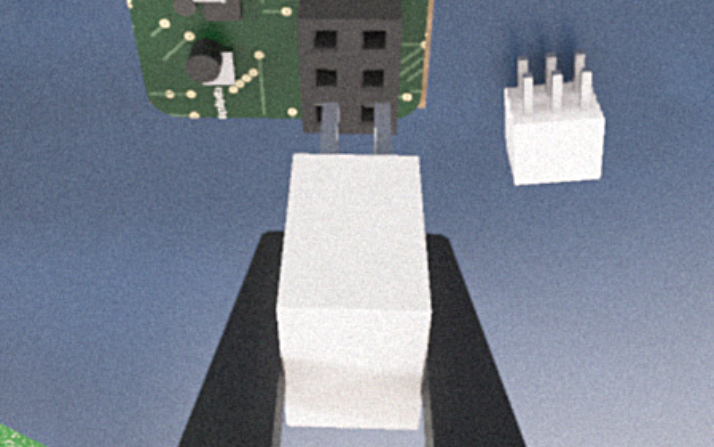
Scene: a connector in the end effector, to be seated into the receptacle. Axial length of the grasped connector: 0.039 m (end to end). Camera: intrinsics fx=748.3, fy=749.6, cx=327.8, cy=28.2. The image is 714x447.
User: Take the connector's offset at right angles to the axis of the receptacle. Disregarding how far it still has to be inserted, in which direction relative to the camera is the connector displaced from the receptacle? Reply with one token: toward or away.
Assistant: away
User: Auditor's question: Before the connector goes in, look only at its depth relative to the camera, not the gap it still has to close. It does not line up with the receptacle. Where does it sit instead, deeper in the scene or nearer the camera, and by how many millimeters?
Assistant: Deeper in the scene, 6.2 mm
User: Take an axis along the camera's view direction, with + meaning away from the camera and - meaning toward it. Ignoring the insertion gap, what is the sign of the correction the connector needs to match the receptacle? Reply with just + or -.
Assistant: -
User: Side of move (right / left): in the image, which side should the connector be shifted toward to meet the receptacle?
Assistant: Left
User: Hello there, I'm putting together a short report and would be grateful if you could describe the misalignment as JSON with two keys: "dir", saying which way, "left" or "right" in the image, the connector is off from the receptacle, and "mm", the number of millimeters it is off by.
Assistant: {"dir": "right", "mm": 1.2}
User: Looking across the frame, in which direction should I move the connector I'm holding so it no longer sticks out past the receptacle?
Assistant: To the left.
